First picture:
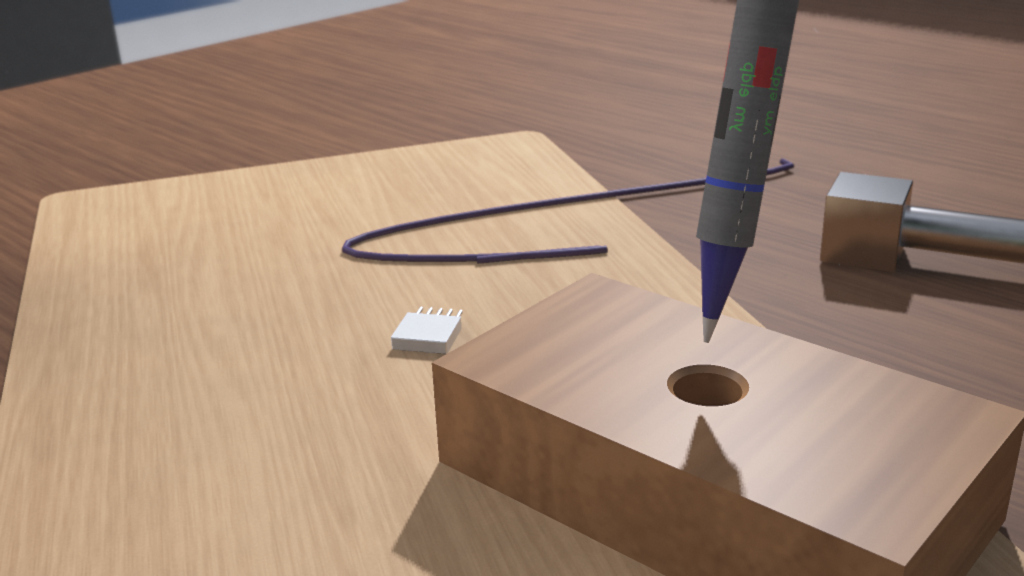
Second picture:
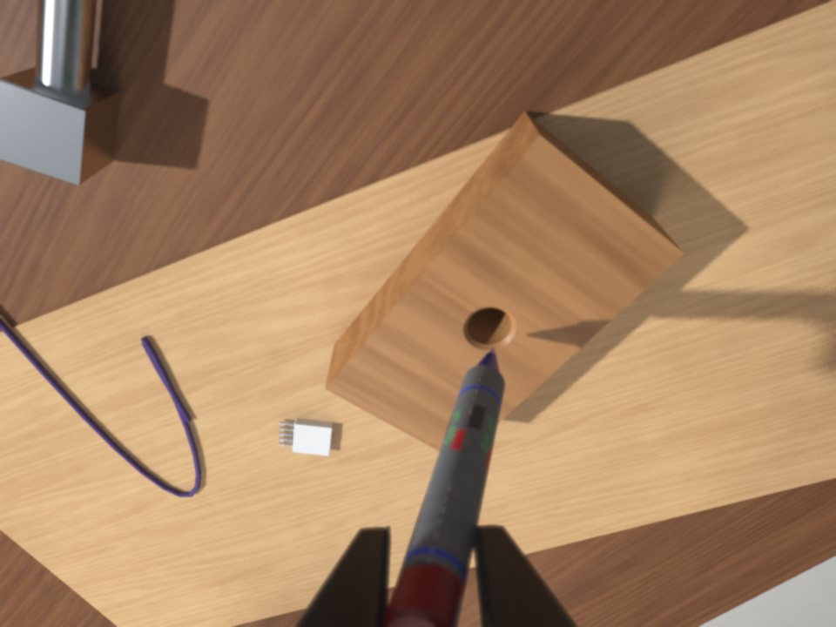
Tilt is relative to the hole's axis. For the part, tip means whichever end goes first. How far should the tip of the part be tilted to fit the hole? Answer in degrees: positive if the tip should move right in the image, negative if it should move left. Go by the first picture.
+7°
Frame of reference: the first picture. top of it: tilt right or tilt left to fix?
left
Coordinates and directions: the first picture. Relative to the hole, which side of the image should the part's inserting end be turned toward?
Right
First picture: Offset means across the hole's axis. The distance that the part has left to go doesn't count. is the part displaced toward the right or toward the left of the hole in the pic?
toward the left
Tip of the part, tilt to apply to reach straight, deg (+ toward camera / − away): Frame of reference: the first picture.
-14°
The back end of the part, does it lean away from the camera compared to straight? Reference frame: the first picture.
Yes
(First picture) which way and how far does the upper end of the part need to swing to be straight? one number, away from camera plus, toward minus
-14°
